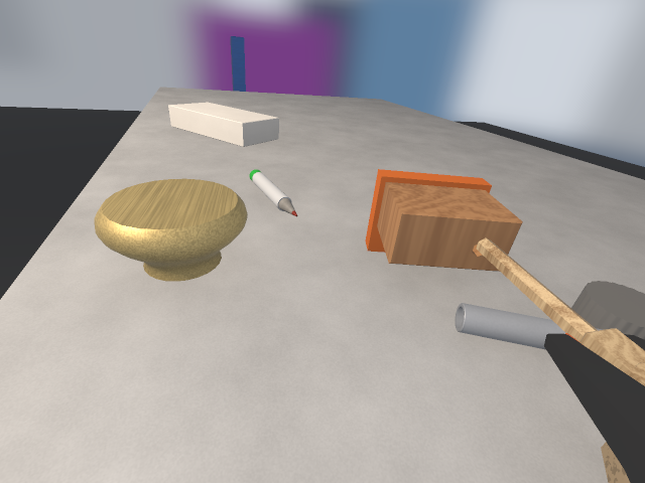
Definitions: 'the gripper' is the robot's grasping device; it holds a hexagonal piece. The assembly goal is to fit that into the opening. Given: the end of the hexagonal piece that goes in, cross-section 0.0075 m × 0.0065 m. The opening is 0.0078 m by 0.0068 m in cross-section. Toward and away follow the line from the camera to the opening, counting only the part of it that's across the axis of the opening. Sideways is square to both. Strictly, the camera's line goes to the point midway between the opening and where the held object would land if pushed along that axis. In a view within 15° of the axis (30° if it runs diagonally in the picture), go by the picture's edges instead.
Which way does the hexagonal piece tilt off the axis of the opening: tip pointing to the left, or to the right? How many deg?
6 deg left

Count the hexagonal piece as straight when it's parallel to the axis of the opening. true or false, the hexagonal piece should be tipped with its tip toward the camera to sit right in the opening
false

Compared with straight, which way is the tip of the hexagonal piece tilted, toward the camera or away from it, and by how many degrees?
Toward the camera, 8°

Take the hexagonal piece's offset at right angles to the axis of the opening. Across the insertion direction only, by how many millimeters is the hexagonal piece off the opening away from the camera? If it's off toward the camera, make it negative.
-2 mm
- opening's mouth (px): (480,249)
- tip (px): (483,244)
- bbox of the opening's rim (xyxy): [472, 242, 488, 256]
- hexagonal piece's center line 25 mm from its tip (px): (521,278)
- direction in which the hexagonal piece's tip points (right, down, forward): [-0.18, -0.52, 0.83]
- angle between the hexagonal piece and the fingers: 19 deg
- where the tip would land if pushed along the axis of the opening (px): (482,243)
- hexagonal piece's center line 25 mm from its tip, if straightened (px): (511,277)
